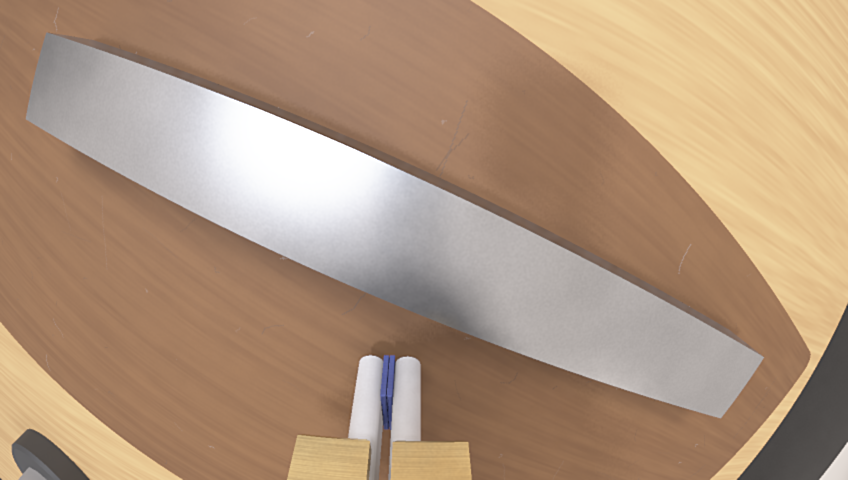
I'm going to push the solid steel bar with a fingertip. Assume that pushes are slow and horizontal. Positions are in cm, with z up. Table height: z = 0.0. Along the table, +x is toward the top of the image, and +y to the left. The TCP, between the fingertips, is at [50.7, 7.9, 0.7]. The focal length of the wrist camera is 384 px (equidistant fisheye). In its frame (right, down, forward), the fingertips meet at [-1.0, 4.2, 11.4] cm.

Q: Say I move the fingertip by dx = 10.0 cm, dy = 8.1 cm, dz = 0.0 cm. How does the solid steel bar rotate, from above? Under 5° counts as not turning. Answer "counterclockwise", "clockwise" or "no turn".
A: clockwise
